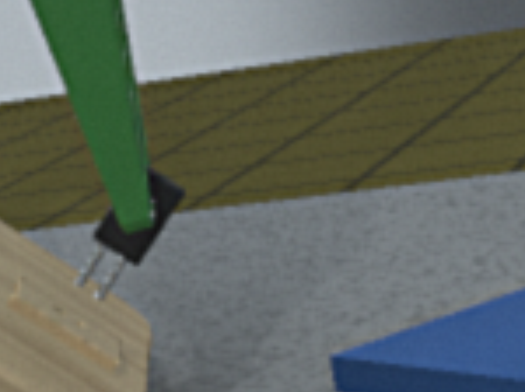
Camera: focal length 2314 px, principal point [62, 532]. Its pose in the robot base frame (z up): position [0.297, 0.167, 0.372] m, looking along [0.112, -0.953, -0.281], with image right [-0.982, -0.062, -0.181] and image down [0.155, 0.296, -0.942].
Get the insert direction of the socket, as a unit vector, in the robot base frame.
[0.68, 0.00, -0.73]
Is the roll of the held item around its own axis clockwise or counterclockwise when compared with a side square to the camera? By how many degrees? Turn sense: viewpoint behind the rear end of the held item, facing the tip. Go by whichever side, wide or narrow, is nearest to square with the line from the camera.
Hard to tell from this view: probably between 14° clockwise and 36° counterclockwise. A closer look or another angle would help.
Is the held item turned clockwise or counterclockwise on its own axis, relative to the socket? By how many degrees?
Can't tell exactly from this view: probably between 12° clockwise and 37° counterclockwise. A closer look or another angle would help.
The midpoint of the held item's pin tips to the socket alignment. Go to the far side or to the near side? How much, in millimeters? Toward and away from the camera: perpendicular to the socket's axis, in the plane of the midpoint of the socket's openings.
Hard to tell from this view: probably between 6.0 mm to the near side and 5.0 mm to the far side. A closer look or another angle would help.
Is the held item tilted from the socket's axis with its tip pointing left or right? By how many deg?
0°
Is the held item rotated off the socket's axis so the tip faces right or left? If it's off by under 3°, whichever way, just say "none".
none
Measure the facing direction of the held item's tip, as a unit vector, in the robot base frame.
[0.68, 0.00, -0.73]
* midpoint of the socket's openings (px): [70, 317]
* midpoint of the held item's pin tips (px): [88, 291]
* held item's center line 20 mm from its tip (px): [162, 177]
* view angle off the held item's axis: 79°
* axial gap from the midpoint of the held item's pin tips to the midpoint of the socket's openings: 4.8 mm
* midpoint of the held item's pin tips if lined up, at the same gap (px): [87, 290]
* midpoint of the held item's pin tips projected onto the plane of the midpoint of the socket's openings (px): [71, 318]
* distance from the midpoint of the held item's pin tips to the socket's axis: 0.2 mm
